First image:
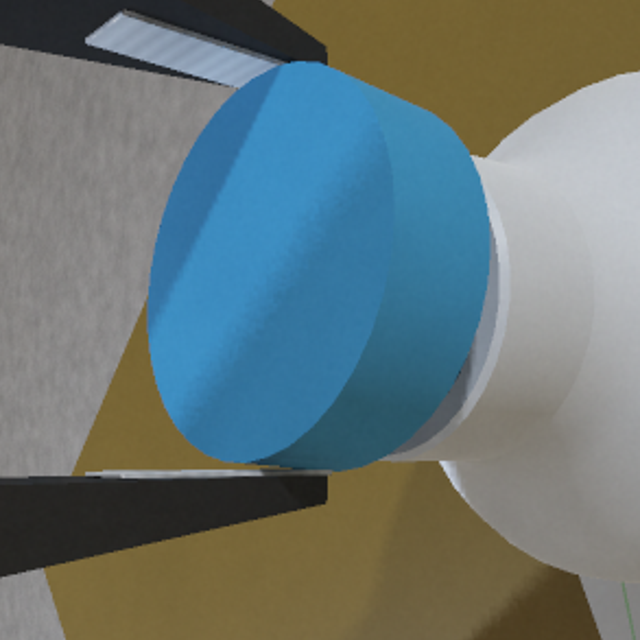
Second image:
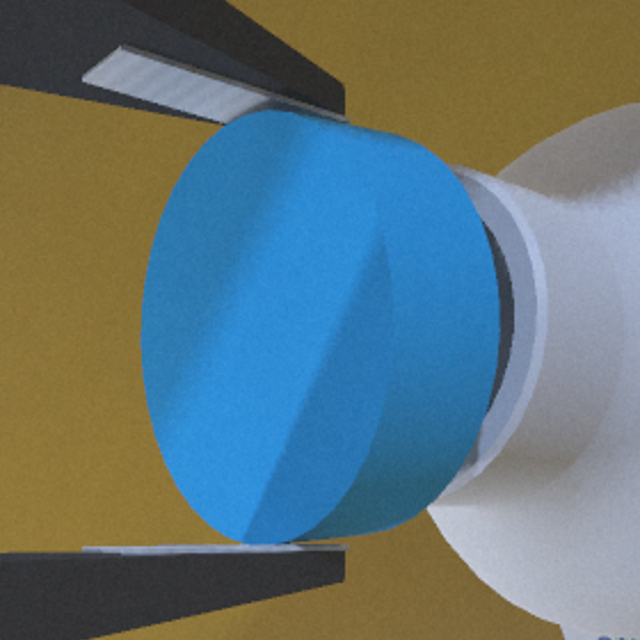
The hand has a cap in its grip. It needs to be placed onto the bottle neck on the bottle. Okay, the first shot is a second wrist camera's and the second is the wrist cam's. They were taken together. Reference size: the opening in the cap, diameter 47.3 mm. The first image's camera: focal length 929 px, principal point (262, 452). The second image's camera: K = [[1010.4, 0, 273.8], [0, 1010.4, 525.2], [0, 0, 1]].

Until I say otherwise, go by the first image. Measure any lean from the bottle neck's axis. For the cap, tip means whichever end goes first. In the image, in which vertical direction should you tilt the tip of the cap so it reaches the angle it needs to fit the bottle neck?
Up

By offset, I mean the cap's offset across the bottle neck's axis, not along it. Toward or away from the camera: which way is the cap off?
Toward the camera

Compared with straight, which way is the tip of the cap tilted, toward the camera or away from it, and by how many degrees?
Away from the camera, 2°

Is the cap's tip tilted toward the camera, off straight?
No.

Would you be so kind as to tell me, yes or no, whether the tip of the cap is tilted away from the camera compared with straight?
Yes

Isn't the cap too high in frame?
Yes

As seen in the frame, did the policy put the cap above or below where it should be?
Above

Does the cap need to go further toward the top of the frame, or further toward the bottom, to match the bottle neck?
Further toward the bottom
